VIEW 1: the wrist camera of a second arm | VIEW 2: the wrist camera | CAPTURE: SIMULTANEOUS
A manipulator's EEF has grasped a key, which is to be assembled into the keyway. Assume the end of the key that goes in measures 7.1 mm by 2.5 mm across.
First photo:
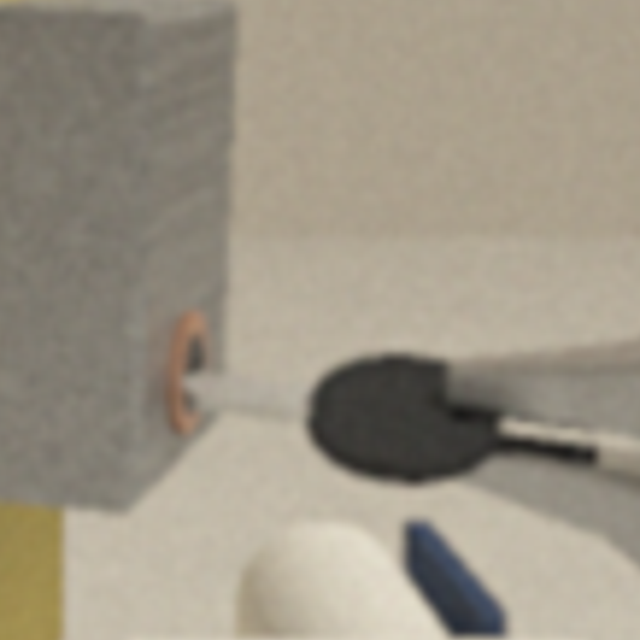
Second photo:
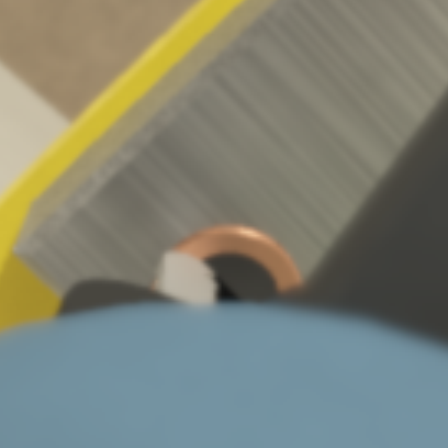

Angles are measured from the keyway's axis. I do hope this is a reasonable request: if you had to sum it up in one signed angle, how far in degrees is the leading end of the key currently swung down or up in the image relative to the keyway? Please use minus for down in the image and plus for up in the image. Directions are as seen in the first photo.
+2°
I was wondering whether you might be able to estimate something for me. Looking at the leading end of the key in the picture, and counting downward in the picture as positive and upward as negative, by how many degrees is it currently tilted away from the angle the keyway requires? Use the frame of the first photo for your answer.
-2°
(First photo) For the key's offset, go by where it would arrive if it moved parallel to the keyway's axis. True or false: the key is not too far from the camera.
True
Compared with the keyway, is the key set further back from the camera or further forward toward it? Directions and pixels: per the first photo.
Further forward
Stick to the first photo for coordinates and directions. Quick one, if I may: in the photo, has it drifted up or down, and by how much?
Down, 2.0 mm
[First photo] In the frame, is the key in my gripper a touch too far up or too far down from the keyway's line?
down
